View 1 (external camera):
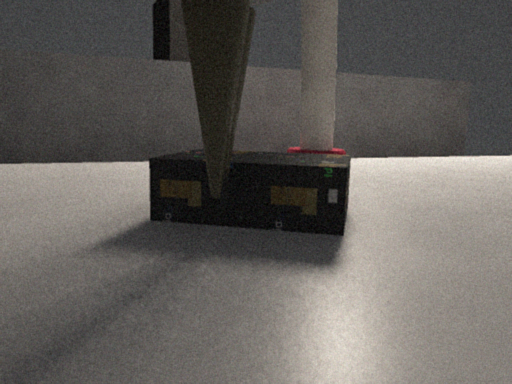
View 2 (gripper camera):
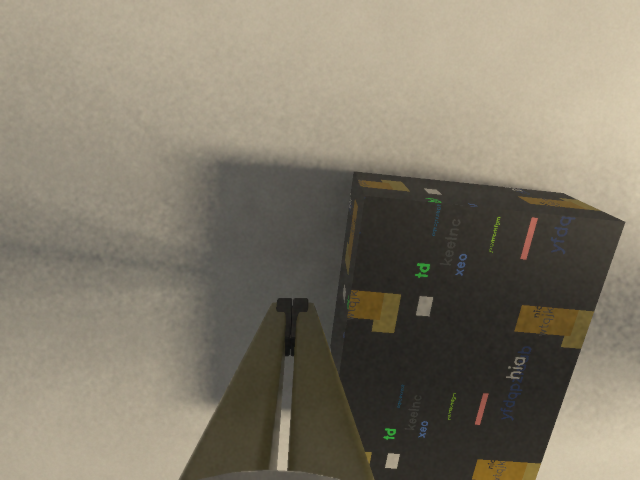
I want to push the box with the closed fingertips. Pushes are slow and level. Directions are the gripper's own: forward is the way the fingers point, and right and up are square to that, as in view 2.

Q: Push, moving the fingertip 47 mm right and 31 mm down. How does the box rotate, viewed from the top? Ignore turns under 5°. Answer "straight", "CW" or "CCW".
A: CCW

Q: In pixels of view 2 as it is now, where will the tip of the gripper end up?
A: (402, 371)

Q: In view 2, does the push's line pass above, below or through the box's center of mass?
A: Below it

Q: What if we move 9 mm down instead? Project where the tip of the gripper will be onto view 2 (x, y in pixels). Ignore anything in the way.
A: (292, 325)

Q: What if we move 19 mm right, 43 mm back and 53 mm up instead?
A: (356, 208)

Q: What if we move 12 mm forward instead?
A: (293, 293)

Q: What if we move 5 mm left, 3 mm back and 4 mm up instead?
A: (279, 300)
